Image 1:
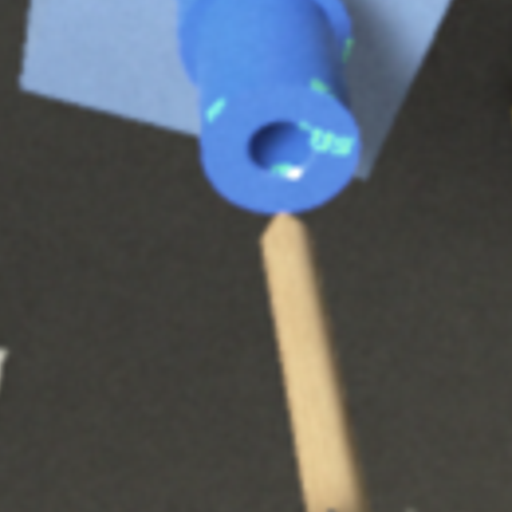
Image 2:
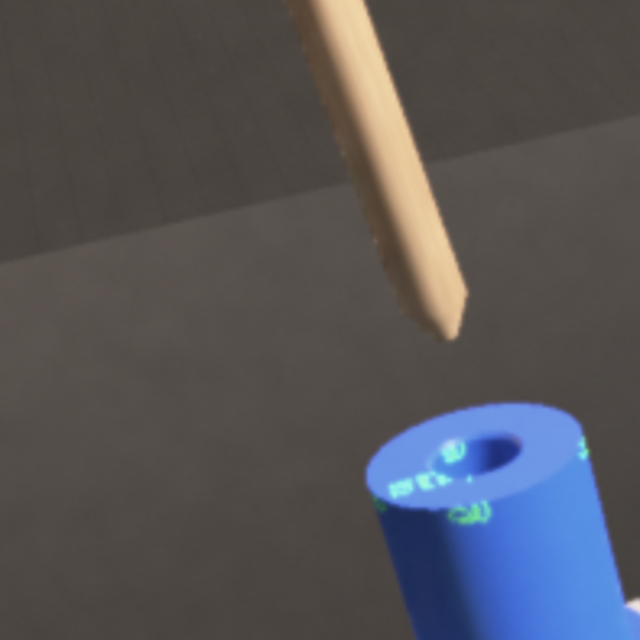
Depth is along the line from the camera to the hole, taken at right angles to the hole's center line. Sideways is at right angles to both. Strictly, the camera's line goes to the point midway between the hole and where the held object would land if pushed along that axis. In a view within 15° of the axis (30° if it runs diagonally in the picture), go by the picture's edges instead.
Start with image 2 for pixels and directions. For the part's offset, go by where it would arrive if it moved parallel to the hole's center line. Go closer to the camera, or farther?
Closer.

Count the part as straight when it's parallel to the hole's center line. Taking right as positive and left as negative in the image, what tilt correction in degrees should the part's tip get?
-4.3°

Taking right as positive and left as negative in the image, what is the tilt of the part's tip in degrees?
4.3°

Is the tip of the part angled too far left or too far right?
Too far right

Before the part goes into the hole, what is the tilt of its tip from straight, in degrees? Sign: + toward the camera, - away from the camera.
+3.4°

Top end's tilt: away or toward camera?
away
